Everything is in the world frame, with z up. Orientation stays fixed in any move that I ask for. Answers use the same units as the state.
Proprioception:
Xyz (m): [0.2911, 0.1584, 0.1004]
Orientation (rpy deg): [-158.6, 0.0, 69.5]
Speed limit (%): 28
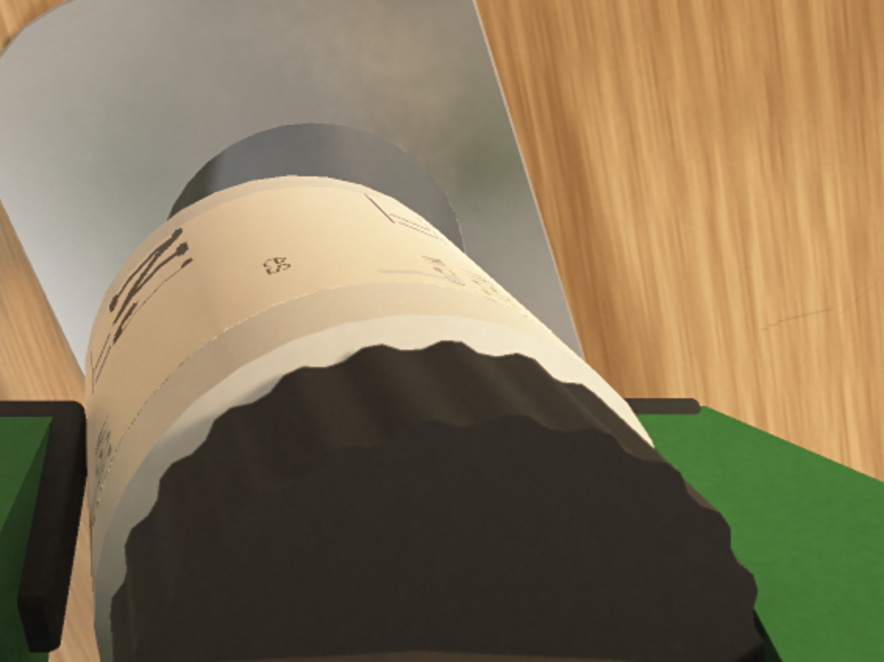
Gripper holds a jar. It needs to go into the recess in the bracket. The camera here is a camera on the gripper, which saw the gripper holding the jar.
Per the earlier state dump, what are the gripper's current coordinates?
[0.2911, 0.1584, 0.1004]
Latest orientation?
[-158.6, 0.0, 69.5]
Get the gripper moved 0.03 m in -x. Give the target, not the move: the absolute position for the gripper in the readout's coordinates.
[0.2611, 0.1584, 0.1004]
